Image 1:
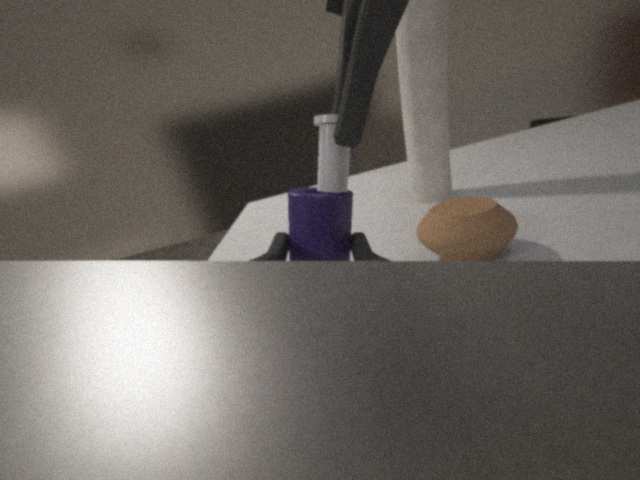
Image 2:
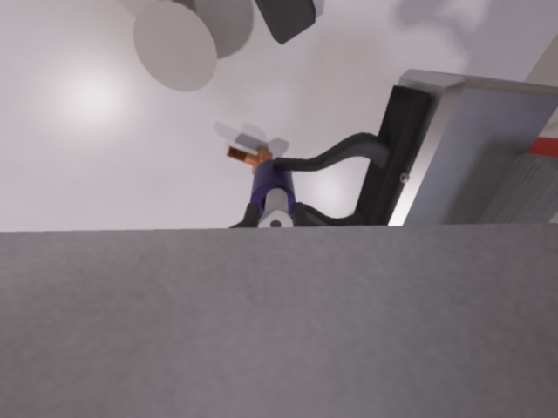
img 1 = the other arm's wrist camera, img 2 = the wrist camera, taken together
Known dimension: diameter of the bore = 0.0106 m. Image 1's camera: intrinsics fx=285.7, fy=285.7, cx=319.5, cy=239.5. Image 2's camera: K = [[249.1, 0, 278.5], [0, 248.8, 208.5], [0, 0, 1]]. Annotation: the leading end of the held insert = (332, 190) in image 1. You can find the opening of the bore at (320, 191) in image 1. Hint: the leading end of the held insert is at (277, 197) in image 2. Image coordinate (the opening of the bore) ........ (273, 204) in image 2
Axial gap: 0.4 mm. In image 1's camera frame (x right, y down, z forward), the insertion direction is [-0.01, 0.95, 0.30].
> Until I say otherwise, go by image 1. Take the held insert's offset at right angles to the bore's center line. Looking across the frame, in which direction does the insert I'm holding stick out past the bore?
To the right.
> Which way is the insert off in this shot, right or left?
It's off to the right.
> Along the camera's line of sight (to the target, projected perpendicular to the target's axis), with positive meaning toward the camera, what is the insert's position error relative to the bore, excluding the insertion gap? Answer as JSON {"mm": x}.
{"mm": 1}
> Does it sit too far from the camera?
No.
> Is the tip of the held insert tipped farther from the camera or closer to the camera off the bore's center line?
Closer
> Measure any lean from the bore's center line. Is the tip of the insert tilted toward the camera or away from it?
toward
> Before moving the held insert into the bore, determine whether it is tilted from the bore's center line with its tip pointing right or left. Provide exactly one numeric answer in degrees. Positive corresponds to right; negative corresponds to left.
-1
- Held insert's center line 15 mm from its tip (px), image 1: (334, 142)
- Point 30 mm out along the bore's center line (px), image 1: (321, 91)
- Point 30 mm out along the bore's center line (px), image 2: (273, 246)
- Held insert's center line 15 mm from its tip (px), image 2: (276, 215)
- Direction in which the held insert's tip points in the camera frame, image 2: [0.02, -0.51, 0.86]
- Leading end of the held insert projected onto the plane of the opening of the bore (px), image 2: (277, 197)
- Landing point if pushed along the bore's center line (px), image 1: (332, 191)
